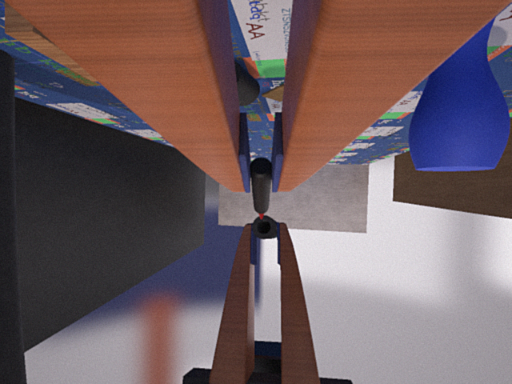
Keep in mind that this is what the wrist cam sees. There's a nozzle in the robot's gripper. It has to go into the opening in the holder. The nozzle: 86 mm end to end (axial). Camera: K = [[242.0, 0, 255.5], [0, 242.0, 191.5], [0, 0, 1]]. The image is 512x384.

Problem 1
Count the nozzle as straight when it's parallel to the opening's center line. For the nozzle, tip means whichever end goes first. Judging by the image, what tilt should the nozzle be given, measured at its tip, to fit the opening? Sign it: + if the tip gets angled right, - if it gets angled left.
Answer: 8°
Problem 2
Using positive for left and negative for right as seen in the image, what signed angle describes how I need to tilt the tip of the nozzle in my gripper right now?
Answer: -8°
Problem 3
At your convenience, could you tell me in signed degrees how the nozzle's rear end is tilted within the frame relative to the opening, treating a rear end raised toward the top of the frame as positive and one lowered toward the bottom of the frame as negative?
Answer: +9°
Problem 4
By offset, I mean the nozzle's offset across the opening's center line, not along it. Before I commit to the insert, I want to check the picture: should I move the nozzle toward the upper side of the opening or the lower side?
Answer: Move it toward the lower side in the picture.
